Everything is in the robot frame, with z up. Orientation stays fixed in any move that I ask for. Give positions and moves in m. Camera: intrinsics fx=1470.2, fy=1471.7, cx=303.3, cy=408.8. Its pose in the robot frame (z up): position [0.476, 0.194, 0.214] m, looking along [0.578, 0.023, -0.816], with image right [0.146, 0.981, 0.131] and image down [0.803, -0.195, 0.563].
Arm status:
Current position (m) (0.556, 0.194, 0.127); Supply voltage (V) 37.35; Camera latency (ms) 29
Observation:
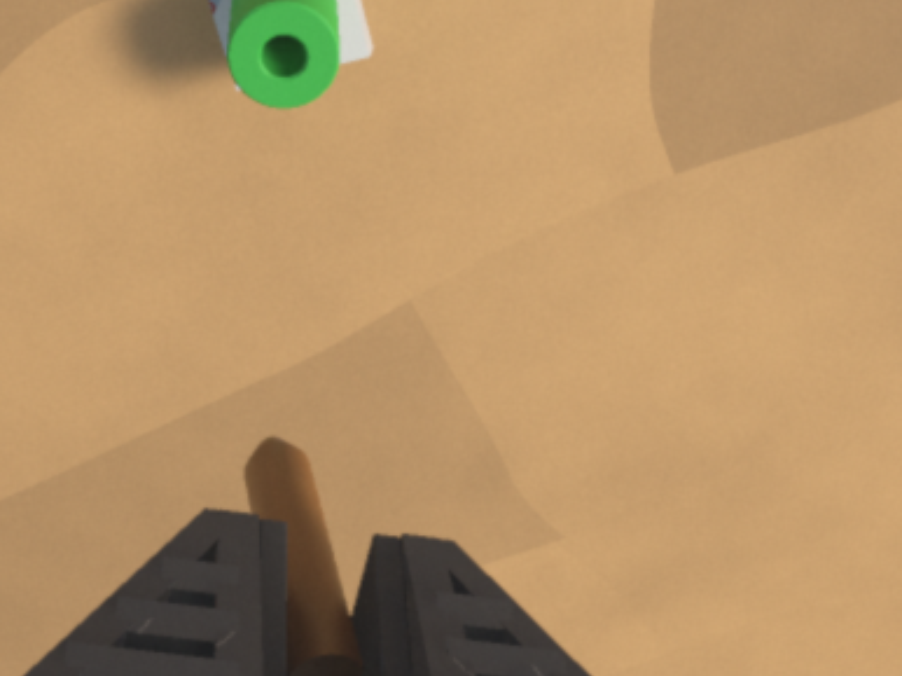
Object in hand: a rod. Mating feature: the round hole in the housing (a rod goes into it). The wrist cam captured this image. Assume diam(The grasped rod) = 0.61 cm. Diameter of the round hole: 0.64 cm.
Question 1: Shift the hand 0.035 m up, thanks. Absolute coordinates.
(0.556, 0.194, 0.162)
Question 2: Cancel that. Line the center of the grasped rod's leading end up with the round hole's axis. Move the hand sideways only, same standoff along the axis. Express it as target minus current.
(-0.001, 0.000, 0.000)
